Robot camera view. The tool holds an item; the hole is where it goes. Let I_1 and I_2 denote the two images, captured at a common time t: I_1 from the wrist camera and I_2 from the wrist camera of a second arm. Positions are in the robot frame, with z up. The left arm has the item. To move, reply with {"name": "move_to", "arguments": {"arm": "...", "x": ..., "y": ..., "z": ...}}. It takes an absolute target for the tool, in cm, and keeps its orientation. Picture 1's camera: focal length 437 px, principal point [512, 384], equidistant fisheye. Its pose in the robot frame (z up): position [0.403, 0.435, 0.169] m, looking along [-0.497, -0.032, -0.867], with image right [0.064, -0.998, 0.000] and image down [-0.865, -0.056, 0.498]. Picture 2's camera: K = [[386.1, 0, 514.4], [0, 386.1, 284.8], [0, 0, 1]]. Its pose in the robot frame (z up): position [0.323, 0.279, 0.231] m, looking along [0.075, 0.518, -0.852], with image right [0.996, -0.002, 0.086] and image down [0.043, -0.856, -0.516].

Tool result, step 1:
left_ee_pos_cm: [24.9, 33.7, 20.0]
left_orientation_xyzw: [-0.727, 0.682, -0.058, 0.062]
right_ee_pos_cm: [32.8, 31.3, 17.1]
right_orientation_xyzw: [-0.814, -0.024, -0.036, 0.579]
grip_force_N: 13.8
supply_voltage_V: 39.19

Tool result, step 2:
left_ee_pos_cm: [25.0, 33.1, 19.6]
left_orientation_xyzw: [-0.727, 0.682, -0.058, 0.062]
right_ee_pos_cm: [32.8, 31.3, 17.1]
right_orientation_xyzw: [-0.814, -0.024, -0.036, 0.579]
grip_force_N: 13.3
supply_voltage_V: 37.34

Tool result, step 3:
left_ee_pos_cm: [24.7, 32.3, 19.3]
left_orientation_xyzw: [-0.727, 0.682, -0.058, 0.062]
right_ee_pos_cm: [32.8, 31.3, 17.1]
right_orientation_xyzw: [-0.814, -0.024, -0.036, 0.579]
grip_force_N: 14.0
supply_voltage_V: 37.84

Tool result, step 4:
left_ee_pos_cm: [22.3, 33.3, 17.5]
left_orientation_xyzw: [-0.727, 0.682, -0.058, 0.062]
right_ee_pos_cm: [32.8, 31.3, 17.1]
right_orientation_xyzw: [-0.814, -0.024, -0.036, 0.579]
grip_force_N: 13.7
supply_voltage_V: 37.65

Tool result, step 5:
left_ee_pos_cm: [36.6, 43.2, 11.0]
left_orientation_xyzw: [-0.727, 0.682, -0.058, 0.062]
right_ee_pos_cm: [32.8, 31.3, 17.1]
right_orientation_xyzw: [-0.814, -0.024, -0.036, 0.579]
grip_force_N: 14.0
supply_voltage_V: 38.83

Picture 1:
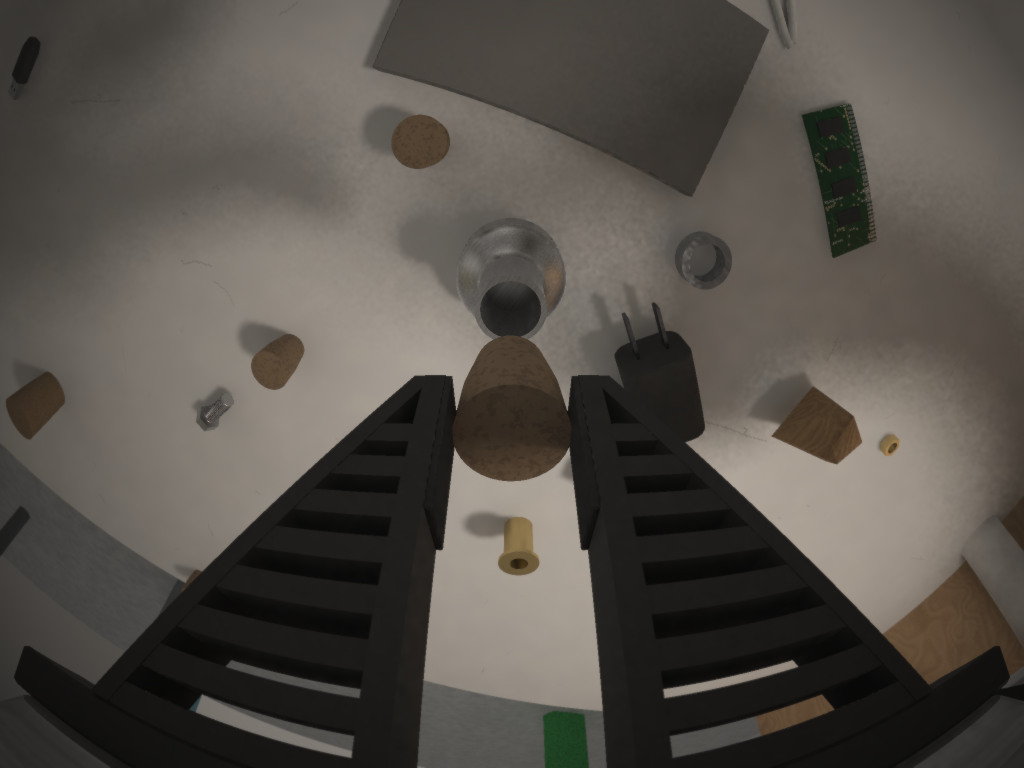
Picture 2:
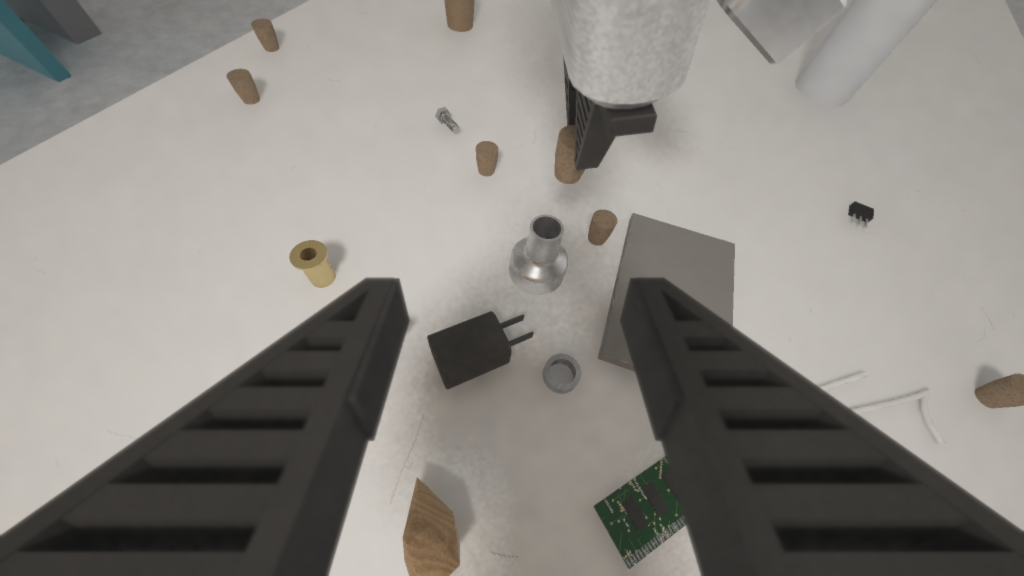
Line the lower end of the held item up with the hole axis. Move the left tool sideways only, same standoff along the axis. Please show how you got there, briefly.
Now at [36.6, 43.2, 11.0]
Move by [-0.4, 0.0, 0.0]
x: 36.6 - 0.4 = 36.2
y: 43.2 + 0.0 = 43.2
z: 11.0 + 0.0 = 11.0
Answer: {"name": "move_to", "arguments": {"arm": "left", "x": 36.2, "y": 43.2, "z": 11.0}}
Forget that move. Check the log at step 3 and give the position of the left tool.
[24.7, 32.3, 19.3]
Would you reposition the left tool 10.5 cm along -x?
{"name": "move_to", "arguments": {"arm": "left", "x": 26.1, "y": 43.2, "z": 11.0}}
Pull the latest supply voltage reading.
38.83 V
